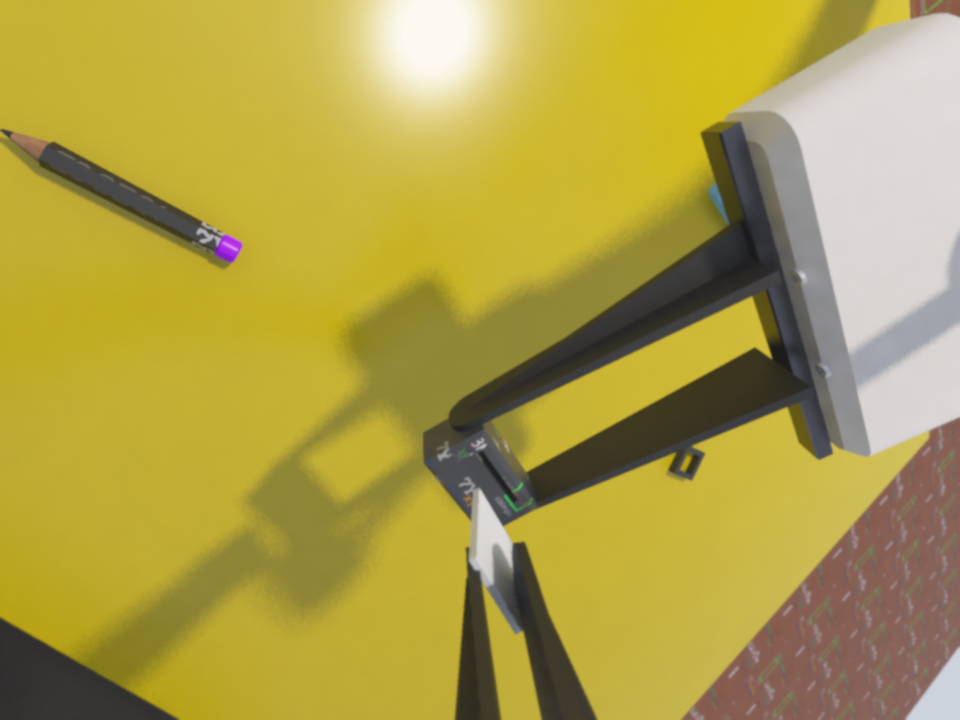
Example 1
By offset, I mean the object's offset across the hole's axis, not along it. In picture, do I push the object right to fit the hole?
Yes
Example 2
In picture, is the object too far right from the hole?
No
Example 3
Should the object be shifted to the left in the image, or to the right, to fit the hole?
It should be shifted to the right.
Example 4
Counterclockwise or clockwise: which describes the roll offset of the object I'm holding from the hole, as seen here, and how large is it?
Clockwise, 2.2°.
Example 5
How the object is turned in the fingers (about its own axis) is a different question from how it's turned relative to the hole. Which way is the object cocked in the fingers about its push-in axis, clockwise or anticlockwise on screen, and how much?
anticlockwise, 26.0°
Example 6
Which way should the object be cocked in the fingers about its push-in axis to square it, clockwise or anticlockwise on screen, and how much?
clockwise, 26.0°
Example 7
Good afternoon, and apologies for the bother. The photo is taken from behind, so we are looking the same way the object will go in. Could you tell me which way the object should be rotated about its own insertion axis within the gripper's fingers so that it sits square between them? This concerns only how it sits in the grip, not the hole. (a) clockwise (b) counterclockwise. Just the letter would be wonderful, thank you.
a
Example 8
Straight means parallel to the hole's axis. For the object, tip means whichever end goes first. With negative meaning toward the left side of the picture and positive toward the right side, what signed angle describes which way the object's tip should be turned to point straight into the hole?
-5.9°
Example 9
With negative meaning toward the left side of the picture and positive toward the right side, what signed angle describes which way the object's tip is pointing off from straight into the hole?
+5.9°
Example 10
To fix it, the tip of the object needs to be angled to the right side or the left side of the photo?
It needs to be angled to the left side.
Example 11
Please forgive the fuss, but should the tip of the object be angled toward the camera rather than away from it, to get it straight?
Yes
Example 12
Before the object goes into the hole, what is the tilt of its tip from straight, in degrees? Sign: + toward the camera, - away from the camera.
-10.9°
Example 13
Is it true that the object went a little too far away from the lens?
Yes
